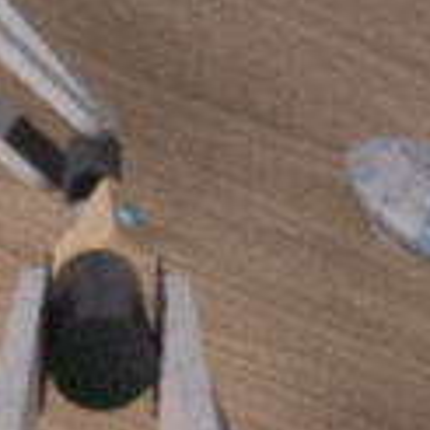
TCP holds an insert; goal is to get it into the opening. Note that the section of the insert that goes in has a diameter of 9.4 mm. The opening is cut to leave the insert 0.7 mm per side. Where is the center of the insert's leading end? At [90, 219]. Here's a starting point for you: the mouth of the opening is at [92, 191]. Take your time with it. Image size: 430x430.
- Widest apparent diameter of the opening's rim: 46 px
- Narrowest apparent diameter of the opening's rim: 41 px
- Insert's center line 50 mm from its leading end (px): [97, 305]
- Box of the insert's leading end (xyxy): [70, 199, 110, 238]
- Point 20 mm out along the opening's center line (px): [90, 232]
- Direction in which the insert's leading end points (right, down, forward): [-0.03, -0.20, 0.98]
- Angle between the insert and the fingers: 5 deg
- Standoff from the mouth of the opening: 13.9 mm
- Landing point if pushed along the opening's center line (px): [92, 191]
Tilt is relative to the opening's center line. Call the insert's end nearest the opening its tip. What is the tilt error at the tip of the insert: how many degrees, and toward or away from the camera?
10° away from the camera
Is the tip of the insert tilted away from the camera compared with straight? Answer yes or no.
yes
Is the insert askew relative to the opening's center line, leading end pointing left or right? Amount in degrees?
Left, 2 deg
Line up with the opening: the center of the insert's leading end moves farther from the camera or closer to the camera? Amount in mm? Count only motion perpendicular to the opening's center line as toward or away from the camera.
0.0 mm
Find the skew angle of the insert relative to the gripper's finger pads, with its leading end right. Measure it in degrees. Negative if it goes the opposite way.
-3
